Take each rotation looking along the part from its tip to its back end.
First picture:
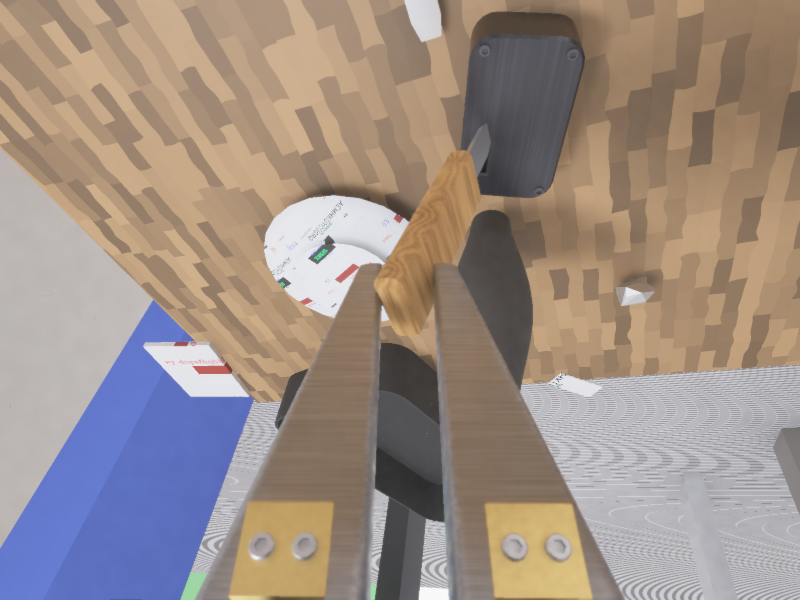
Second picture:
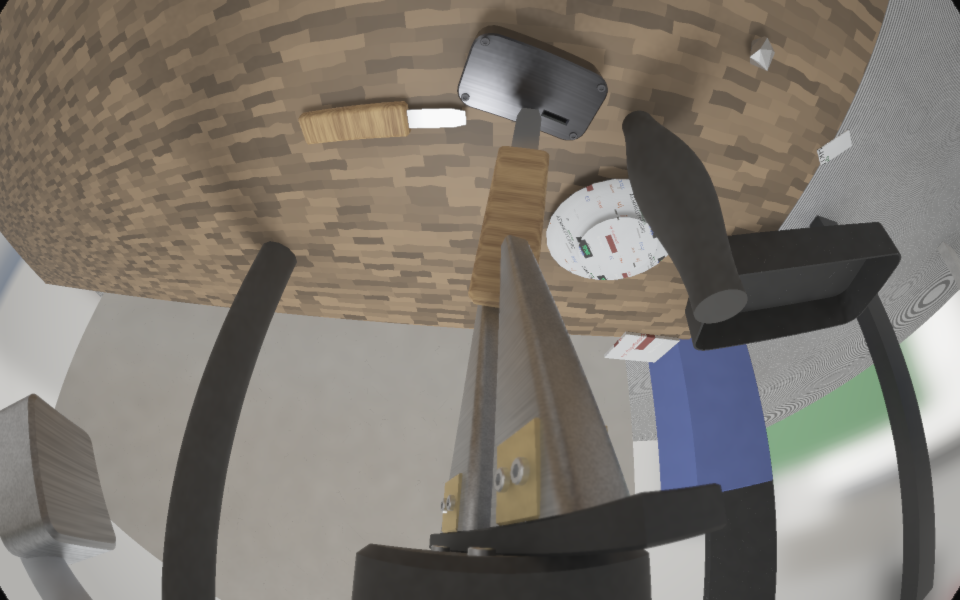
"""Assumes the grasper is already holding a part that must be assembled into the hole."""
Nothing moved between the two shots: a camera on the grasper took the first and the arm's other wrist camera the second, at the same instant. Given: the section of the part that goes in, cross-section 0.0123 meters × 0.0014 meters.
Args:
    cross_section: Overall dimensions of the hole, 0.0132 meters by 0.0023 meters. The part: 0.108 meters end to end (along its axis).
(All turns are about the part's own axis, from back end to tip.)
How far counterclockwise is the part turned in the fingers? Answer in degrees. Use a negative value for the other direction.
-18

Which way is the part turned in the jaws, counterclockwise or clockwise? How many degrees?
Clockwise, 18°
